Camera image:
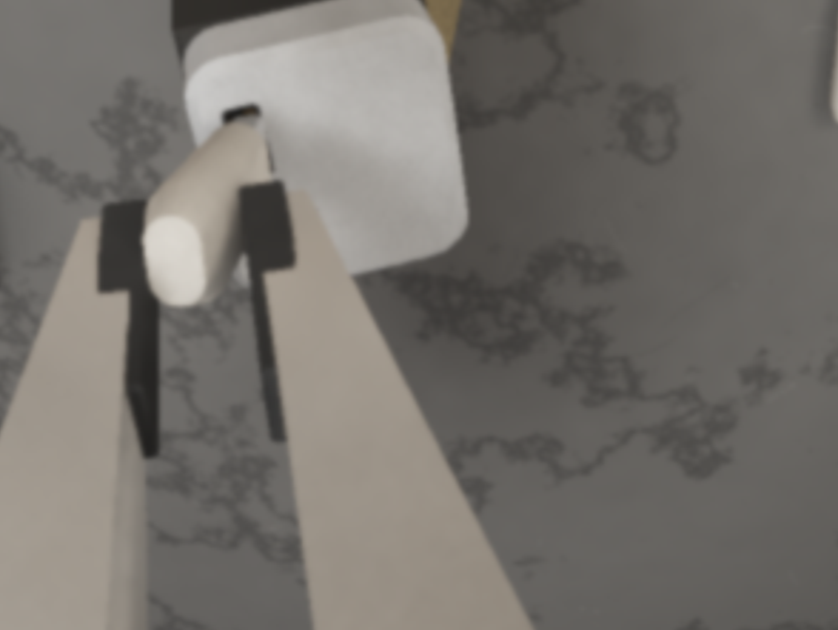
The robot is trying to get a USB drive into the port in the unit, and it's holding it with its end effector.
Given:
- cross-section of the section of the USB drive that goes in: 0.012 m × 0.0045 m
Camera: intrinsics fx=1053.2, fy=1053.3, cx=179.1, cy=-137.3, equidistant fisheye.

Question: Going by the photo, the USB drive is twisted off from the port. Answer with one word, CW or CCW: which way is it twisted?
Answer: CW

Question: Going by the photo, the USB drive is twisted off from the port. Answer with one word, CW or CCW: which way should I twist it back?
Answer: CCW

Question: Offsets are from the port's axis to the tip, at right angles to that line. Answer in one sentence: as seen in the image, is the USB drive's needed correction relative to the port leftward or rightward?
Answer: Its needed correction is leftward.

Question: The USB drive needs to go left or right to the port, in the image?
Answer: Left

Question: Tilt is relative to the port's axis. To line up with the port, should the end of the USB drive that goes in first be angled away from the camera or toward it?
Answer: toward

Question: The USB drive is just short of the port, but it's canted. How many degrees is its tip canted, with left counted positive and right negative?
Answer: -12°

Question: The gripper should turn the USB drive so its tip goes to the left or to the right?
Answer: So the tip goes to the left.
